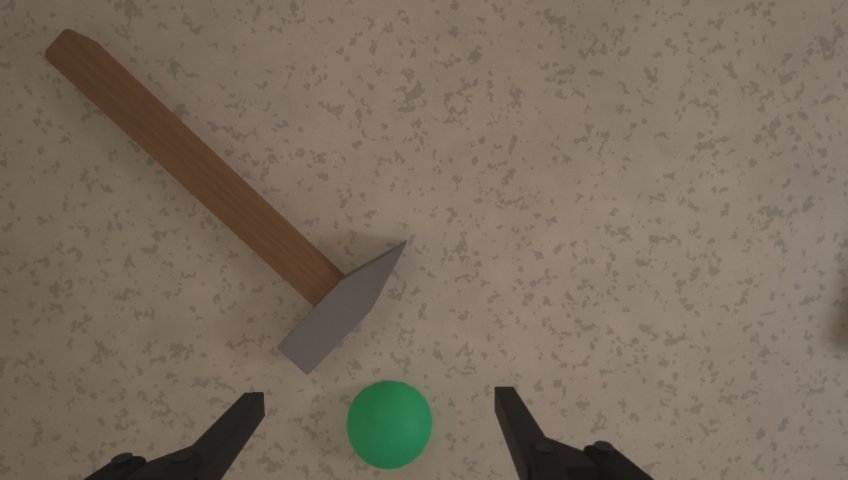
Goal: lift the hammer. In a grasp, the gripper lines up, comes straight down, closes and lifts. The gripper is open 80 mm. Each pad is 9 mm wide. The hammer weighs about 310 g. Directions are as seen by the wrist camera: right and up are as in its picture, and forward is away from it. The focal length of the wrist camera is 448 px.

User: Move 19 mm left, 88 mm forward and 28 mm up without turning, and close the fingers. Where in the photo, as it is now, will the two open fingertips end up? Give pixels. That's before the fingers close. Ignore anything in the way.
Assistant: (286, 293) and (433, 290)

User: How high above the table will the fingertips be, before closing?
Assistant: 16 mm

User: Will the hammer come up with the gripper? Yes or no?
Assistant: Yes

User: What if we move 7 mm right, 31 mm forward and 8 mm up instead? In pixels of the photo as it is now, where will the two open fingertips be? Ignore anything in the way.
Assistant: (308, 356) and (499, 352)

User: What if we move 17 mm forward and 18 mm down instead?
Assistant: (279, 434) and (487, 429)
